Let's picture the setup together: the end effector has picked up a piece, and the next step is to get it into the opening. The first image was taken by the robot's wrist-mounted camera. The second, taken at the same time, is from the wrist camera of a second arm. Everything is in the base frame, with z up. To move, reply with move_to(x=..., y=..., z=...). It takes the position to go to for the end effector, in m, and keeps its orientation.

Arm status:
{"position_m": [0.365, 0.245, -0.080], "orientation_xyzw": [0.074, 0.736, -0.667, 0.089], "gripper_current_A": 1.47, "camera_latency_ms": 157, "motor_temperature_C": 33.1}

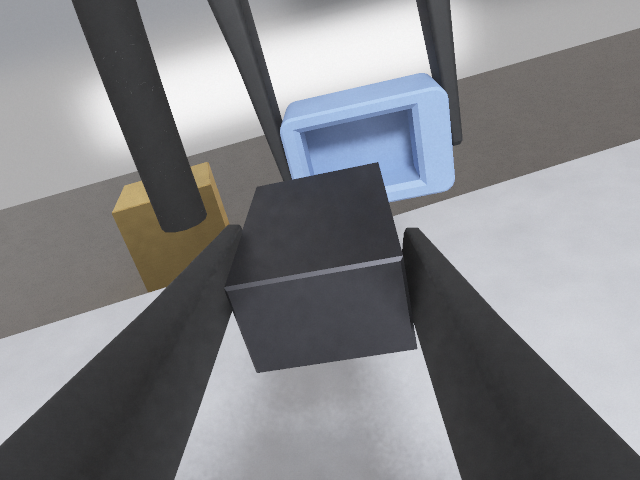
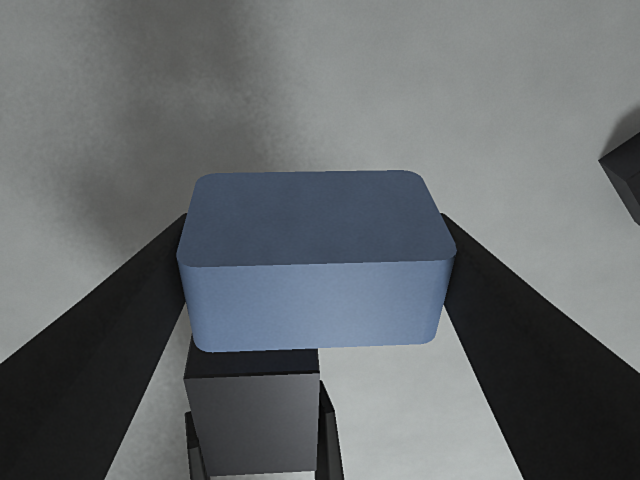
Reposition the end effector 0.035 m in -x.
move_to(x=0.330, y=0.245, z=-0.080)
